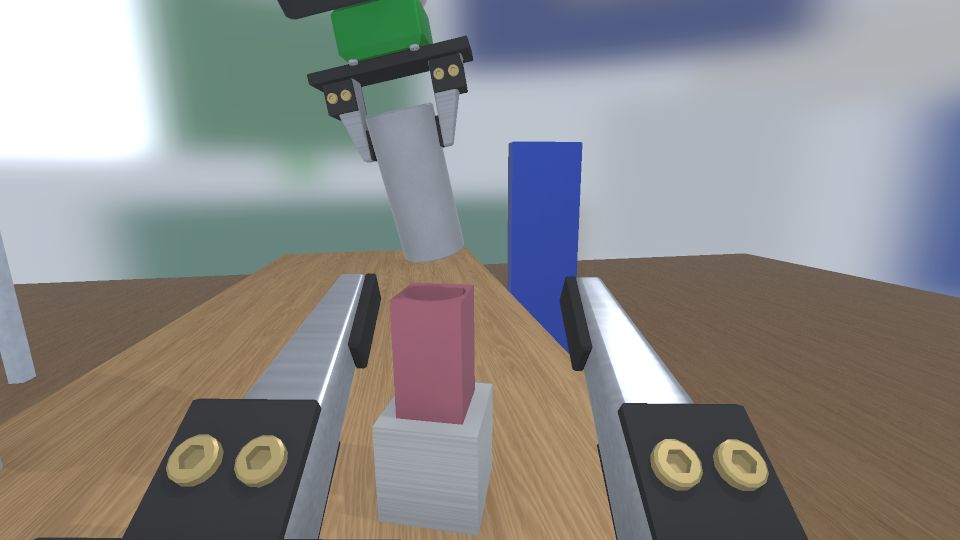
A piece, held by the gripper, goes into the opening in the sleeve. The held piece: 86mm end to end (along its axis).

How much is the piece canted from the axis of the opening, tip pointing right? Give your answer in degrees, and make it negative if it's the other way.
12
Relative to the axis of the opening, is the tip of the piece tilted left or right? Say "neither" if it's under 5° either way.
Right
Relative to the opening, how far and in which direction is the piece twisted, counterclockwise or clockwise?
It's twisted 7° counterclockwise.
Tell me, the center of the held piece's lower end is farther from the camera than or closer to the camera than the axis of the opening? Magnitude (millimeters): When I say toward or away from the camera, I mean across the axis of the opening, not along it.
Hard to tell from this view: probably between 6 mm closer and 5 mm farther. I'd look again from closer, or from another side.
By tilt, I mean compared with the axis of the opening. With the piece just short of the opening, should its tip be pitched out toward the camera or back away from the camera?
Out toward the camera
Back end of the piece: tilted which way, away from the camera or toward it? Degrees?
Toward the camera, 10°
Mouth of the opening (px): (434, 291)
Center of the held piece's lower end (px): (434, 250)
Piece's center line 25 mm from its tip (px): (425, 213)
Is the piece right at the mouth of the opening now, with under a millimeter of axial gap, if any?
No
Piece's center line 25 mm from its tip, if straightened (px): (433, 211)
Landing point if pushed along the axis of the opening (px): (436, 291)
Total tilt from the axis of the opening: 15°
